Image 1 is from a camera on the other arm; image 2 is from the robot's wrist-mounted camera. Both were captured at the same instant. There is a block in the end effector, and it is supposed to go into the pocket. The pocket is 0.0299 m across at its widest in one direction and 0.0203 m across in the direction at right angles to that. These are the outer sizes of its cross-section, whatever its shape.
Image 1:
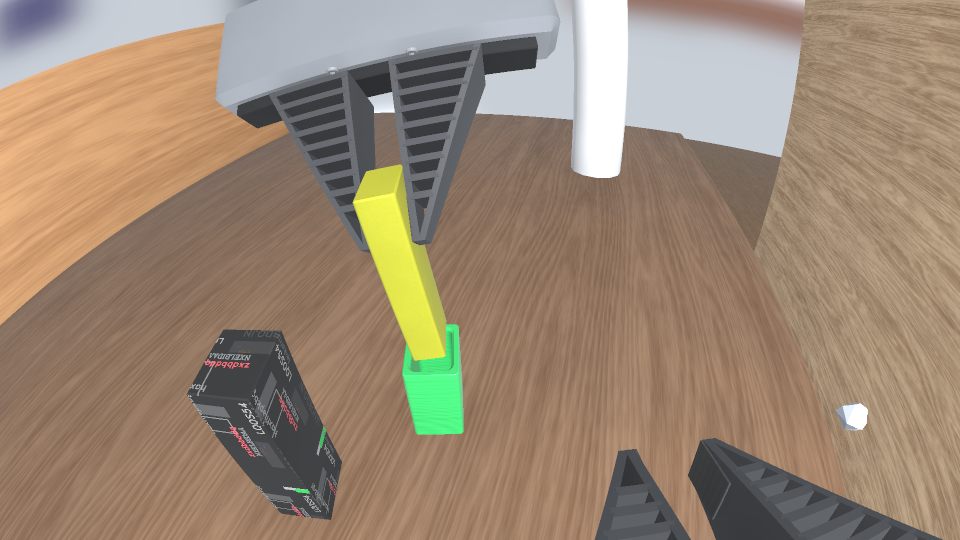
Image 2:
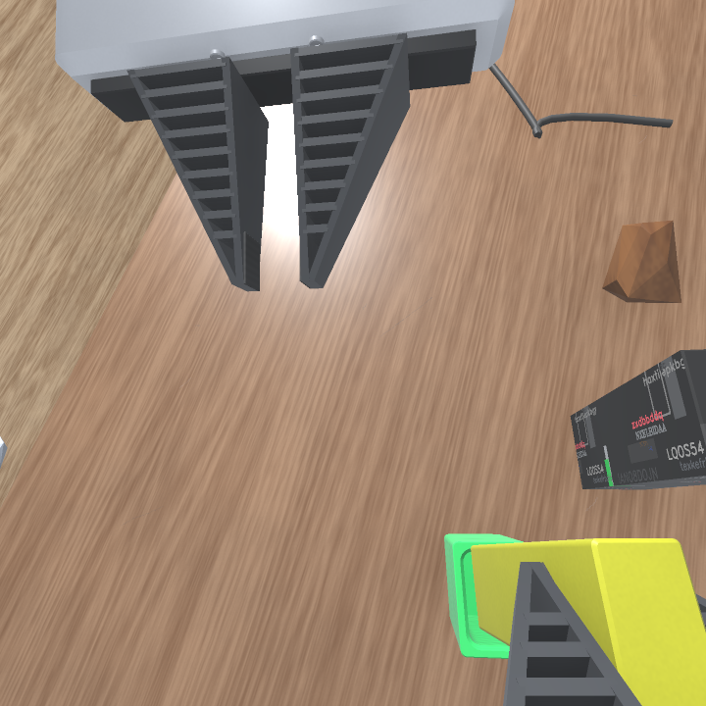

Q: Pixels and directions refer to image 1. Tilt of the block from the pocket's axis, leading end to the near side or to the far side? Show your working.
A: If it were straight, the block would be seen about 47° from end-on
It's seen about 44° from end-on
Its back end leans 47 - 44 = 3° to the near side, so its leading end points to the far side
=> Far side
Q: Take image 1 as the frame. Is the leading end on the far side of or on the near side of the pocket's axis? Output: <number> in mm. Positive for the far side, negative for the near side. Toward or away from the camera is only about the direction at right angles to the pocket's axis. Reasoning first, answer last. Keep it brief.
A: Image 1: leading end at (430, 339), pocket at (431, 348)
Image 2: leading end at (497, 585), pocket at (495, 597)
Let g be the gap along the axis, d the offset away from image 1's camera, and s the offset to the right in image 1
s ≈ 0.0 mm
In image 1 it looks 4.3 mm out along the axis: 0.72 g + 0.69 d = 4.3
In image 2 it looks -2.0 mm out along the axis: 0.22 g + 0.81 d - 0.54 s = -2.0
Solving: g = 11.3 mm, d = -5.5 mm
=> -5.5
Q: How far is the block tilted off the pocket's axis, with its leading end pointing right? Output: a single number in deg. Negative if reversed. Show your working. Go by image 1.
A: Leading end at (430, 339)
50 mm back along its center line: (402, 257)
If it were straight, that would be at (419, 250)
The difference has a component of 17.7 px left
At about 2.45 px/mm, that's 17.7 / 2.45 = 7.2 mm
Its back end leans asin(7.2 / 50) = 8° that way, so its leading end points right
=> +8
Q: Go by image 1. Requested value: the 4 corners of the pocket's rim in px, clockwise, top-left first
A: (414, 329), (451, 328), (451, 369), (409, 370)
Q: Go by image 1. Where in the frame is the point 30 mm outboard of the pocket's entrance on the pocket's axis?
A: (425, 302)
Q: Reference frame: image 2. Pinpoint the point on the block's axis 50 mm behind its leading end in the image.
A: (562, 601)
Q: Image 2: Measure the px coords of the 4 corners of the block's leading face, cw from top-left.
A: (472, 547), (512, 547), (524, 627), (480, 627)
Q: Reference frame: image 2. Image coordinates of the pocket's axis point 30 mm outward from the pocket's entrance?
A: (513, 617)
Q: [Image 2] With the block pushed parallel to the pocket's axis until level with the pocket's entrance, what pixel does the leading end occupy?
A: (491, 580)
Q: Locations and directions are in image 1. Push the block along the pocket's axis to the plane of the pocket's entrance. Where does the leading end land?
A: (432, 356)
